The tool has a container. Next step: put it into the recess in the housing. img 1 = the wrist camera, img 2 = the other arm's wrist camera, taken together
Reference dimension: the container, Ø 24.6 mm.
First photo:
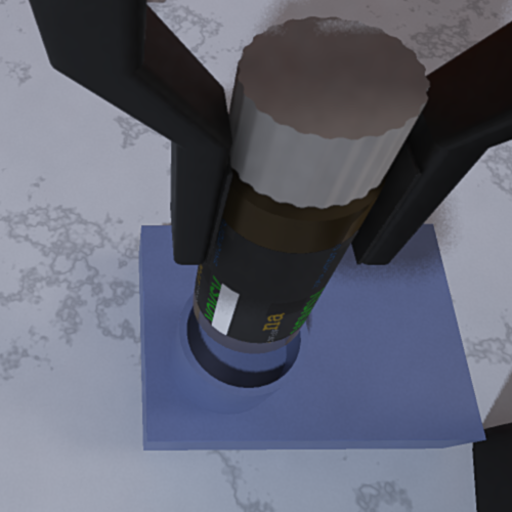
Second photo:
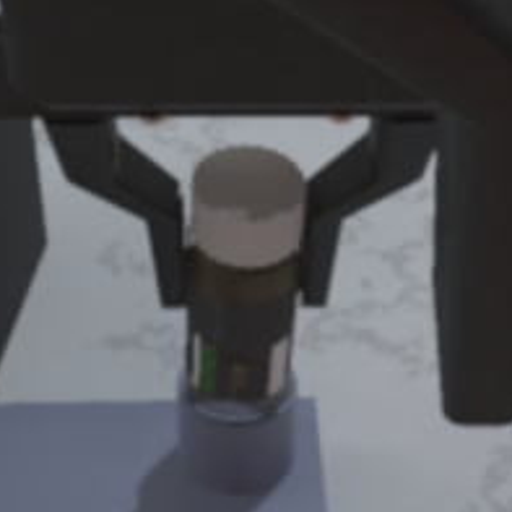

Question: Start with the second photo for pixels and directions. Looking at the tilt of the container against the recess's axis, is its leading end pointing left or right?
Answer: left
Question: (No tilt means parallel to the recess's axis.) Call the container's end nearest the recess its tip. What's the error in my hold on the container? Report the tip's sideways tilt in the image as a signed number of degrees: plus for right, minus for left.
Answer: -3°
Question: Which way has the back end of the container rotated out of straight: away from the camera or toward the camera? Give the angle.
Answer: Toward the camera, 8°
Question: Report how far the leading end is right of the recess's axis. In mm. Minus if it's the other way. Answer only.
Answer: -0.1
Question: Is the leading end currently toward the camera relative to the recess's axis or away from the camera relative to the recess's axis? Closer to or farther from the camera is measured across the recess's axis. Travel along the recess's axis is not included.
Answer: toward
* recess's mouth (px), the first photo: (243, 332)
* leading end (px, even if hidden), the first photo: (246, 307)
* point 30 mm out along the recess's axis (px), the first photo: (281, 277)
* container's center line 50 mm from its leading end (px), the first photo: (308, 135)
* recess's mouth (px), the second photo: (237, 384)
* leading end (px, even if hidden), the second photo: (236, 383)
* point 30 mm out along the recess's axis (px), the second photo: (236, 281)
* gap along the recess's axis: 4.1 mm
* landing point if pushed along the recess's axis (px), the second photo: (236, 396)
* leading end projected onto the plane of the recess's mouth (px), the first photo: (242, 314)
